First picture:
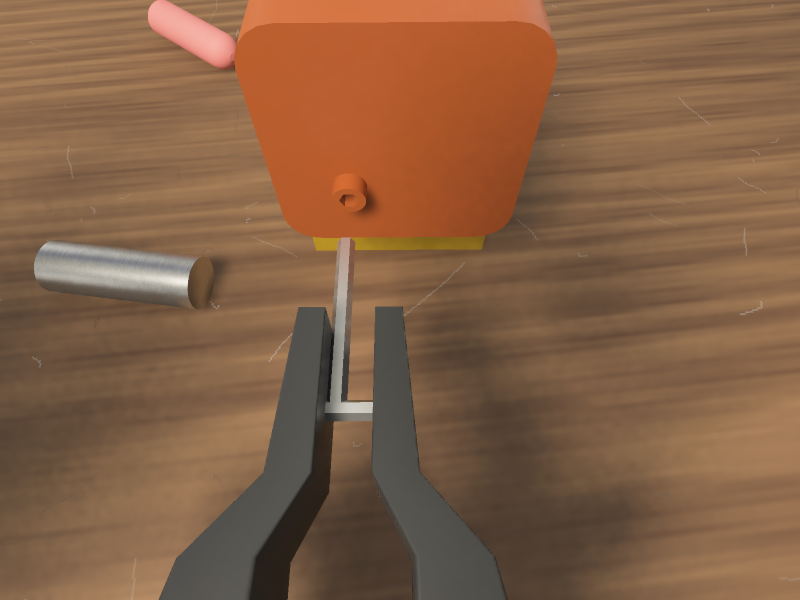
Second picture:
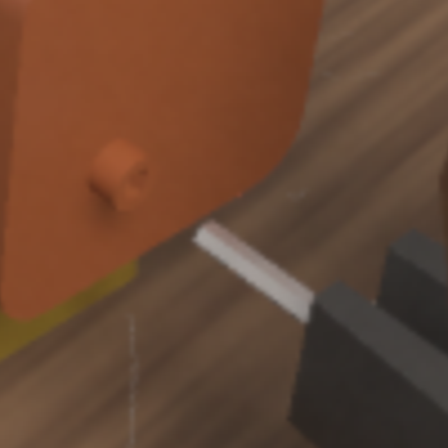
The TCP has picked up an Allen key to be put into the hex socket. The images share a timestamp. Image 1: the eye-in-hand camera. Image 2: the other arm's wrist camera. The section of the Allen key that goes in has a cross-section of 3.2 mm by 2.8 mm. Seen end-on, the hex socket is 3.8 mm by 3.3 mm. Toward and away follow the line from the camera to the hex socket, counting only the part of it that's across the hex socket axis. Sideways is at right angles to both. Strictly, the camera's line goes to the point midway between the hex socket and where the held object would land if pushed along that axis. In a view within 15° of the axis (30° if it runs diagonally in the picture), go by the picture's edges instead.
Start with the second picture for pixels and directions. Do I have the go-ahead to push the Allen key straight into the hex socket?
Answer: Yes. It's lined up and straight, so slide it straight in.
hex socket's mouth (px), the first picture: [348, 200]
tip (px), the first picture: [346, 241]
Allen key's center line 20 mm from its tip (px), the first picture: [340, 342]
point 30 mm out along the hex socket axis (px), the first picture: [339, 343]
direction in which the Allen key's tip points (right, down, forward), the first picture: [0.00, -0.87, 0.50]
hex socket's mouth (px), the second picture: [136, 184]
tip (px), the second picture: [204, 232]
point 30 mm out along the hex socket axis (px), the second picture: [356, 344]
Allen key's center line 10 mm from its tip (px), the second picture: [277, 286]
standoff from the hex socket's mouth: 10 mm
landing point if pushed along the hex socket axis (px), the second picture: [136, 183]
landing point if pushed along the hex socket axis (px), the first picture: [349, 200]
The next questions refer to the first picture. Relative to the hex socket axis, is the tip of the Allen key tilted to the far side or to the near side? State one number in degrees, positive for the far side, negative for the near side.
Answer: 0
